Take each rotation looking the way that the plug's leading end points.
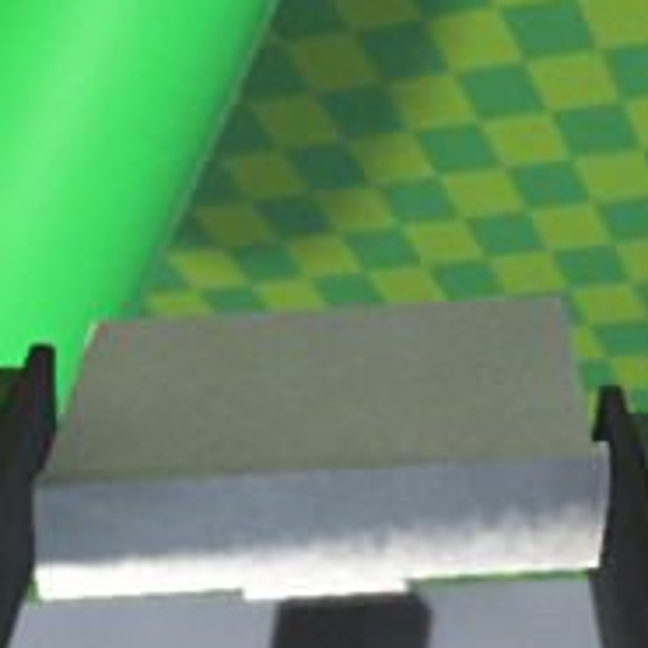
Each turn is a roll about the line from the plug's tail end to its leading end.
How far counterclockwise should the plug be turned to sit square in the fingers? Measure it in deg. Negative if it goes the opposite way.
-8
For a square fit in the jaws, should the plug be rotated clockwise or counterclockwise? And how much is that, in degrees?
Clockwise, 8°
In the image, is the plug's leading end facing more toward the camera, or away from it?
Away
